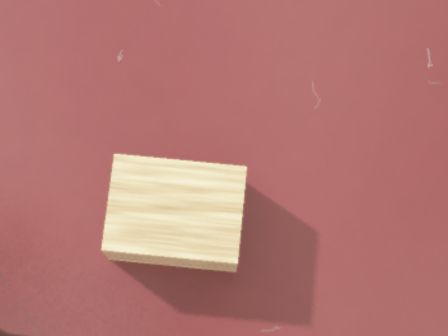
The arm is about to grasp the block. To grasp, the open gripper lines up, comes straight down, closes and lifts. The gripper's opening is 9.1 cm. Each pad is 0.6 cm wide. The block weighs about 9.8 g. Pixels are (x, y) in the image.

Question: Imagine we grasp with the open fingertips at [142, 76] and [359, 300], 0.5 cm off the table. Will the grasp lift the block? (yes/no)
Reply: no
